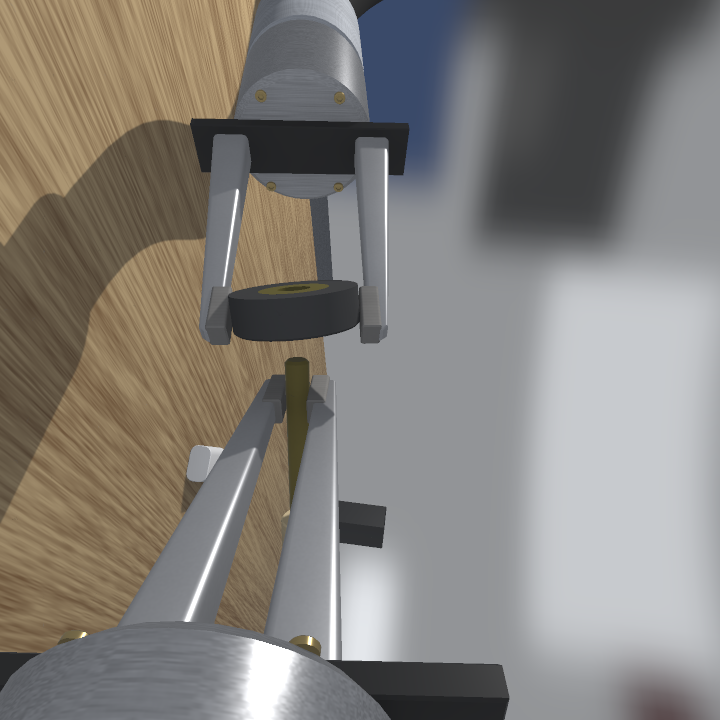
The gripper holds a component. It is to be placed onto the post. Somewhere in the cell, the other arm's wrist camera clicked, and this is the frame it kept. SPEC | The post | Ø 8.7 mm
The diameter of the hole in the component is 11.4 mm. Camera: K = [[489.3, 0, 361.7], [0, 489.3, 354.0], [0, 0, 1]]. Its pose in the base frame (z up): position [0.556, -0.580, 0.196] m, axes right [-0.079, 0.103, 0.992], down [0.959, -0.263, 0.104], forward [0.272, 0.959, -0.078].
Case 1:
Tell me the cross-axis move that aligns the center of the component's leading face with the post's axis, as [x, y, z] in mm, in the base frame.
[0.1, 1.2, -0.9]
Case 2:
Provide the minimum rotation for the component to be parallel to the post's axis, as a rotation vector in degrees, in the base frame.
[0, 5, 0]
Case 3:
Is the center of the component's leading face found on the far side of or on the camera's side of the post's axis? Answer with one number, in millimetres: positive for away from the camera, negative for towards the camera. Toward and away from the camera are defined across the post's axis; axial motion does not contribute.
-1
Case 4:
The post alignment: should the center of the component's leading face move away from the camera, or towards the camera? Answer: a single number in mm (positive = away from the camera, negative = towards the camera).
1
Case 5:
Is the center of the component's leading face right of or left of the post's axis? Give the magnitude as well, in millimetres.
1 mm right
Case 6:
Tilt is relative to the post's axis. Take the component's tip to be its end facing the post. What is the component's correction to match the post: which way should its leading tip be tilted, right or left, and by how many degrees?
Left, 4.5 degrees
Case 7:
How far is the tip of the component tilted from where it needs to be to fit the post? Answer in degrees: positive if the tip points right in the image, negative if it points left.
+4.5°
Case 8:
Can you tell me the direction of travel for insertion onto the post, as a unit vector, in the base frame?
[1.00, 0.00, 0.07]
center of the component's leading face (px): (297, 326)
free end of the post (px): (296, 359)
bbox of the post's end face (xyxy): [287, 356, 306, 362]
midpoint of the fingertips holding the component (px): (295, 336)
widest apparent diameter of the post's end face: 19 px
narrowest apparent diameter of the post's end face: 5 px
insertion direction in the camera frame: [-0.01, 0.96, 0.27]
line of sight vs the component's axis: 78.7°
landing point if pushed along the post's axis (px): (298, 360)
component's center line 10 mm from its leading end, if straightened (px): (297, 298)
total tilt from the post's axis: 4.6°
